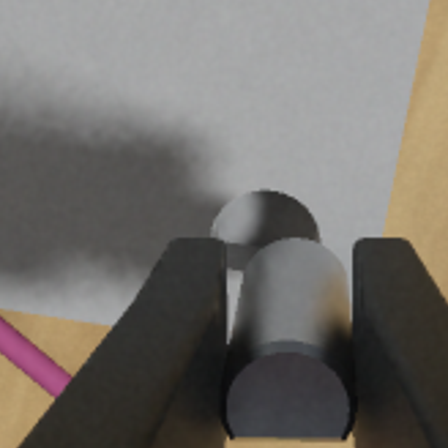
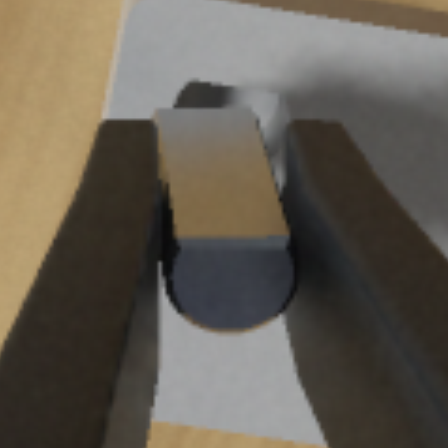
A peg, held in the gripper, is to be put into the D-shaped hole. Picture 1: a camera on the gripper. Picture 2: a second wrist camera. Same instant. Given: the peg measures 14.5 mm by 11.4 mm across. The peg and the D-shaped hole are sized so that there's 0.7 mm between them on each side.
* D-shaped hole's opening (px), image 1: (265, 243)
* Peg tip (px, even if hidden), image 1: (295, 287)
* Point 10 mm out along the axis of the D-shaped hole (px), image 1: (263, 268)
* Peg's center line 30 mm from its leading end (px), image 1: (289, 383)
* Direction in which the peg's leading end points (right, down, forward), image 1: [0.03, -0.24, 0.97]
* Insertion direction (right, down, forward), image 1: [0.01, -0.27, 0.96]
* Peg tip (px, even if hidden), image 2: (203, 134)
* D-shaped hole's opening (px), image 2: (230, 120)
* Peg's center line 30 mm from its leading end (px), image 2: (226, 248)
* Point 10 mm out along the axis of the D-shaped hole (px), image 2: (236, 149)
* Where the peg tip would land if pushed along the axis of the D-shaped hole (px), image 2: (198, 103)
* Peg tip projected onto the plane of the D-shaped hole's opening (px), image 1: (295, 258)

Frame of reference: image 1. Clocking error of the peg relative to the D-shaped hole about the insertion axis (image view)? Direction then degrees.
CCW 10 deg

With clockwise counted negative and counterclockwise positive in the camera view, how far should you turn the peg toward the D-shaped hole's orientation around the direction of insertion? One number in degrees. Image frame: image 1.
-10°

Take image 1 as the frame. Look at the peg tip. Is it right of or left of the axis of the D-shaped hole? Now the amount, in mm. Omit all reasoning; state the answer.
Right, 4.4 mm

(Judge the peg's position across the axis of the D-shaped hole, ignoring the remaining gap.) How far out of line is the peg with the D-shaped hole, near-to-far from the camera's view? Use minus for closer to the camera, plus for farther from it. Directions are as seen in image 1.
+2.2 mm

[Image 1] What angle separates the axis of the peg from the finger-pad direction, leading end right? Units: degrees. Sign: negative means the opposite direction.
2

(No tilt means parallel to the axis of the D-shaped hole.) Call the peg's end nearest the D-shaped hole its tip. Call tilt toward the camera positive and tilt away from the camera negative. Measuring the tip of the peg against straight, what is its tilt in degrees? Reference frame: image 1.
-2°

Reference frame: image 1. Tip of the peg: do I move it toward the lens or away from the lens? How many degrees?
Toward the lens, 2°

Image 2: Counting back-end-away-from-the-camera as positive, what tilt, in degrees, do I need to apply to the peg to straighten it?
-2 degrees

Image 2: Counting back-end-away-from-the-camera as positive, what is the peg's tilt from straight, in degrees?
2 degrees

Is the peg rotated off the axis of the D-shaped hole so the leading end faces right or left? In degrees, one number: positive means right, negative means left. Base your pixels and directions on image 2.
-1

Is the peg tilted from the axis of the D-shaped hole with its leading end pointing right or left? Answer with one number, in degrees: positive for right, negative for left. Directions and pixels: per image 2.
-1
